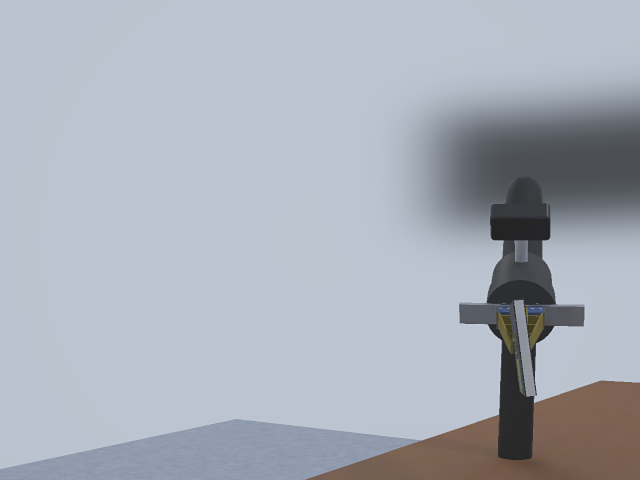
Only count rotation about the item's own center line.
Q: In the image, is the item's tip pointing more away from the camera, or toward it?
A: toward
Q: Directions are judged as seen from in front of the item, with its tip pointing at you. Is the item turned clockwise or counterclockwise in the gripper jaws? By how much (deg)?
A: counterclockwise, 7°
